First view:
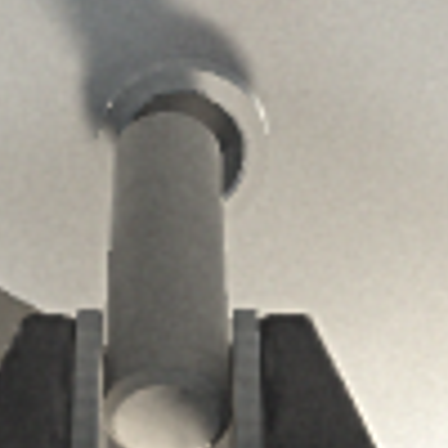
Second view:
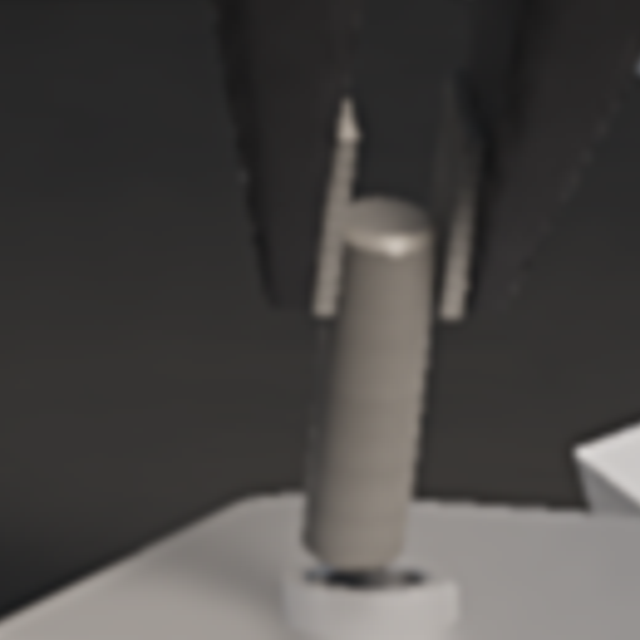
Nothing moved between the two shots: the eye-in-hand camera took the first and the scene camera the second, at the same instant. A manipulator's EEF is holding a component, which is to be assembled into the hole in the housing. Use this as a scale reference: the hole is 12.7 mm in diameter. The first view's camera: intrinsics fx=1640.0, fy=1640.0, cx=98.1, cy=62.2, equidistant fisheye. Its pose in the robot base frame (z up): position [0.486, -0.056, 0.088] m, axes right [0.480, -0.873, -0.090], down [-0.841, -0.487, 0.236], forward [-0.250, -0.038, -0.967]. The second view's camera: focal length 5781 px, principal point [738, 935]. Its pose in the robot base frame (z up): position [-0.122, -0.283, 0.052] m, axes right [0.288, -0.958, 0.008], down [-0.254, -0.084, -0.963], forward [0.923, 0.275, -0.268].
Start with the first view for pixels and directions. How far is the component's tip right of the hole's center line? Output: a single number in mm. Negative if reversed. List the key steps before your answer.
Leading end at [166, 150], hole at [182, 152]
Gap along the axis ≈ 2.5 mm
Pushed straight in, it lands at [167, 143]
Its miss has a component of 16.2 px left
Scale that way ≈ 9.62 px/mm
Offset = 16.2 / 9.62 = 1.7 mm
So: -1.7
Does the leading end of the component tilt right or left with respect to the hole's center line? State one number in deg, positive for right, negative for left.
-6
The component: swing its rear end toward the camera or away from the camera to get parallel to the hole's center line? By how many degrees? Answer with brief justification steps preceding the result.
If it were straight, the component would be seen about 17° from end-on
It's seen about 36° from end-on
Its rear end leans 36 - 17 = 19° away from the camera, so its leading end points toward the camera
So: toward, 19°
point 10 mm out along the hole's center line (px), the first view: [178, 182]
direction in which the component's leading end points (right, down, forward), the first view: [0.03, -0.54, 0.84]
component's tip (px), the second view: [352, 551]
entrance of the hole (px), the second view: [368, 576]
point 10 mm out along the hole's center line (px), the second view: [367, 483]
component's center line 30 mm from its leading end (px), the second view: [378, 298]
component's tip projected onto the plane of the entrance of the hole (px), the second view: [352, 575]
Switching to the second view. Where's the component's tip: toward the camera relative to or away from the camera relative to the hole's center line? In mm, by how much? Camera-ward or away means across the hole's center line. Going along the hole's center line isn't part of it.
away, 0.7 mm
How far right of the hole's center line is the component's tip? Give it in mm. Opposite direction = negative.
-1.7
